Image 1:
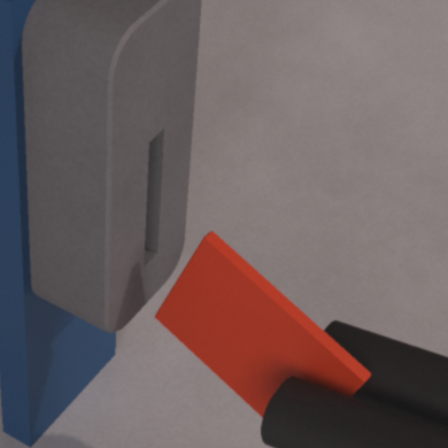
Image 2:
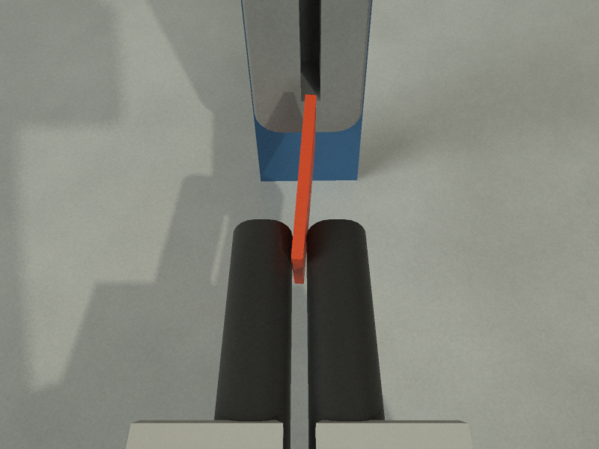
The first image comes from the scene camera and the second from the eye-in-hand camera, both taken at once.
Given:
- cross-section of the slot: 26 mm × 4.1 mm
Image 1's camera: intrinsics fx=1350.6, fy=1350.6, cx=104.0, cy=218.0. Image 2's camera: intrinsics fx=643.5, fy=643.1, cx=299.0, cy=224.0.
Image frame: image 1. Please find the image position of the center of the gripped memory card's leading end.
[181, 275]

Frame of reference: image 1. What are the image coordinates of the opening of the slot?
[153, 200]

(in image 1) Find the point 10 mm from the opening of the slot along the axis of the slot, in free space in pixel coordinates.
[209, 226]

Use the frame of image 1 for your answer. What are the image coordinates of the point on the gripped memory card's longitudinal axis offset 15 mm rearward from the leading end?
[251, 339]

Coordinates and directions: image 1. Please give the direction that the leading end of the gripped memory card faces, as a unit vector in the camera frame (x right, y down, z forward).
[-0.72, -0.66, 0.21]

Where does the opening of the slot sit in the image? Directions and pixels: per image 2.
[310, 52]

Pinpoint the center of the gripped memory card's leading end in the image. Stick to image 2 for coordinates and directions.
[310, 121]

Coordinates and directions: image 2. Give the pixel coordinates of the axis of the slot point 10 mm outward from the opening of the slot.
[310, 88]

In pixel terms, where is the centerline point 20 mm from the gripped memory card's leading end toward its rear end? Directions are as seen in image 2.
[303, 213]

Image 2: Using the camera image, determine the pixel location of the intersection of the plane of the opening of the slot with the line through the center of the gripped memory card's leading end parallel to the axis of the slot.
[310, 101]

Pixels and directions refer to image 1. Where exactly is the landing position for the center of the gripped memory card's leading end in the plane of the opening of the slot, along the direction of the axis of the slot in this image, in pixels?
[150, 259]

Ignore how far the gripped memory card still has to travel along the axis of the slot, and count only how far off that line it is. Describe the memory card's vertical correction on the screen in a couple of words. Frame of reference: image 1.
Move it up

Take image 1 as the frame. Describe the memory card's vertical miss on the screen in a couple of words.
Too far down

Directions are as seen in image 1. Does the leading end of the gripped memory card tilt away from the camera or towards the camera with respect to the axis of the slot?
Towards

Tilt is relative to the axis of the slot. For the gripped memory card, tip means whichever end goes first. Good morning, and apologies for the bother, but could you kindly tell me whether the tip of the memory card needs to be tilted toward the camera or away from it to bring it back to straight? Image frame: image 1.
Away

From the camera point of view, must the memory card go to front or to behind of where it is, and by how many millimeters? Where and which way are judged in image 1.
To front, 9.6 mm

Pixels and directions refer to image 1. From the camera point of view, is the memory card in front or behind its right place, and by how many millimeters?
Behind, 9.6 mm

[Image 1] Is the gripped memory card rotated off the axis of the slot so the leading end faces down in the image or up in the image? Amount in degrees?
17 degrees up

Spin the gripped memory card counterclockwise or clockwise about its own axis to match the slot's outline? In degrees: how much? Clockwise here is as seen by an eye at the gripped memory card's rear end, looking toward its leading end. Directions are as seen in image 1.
1 degree counterclockwise
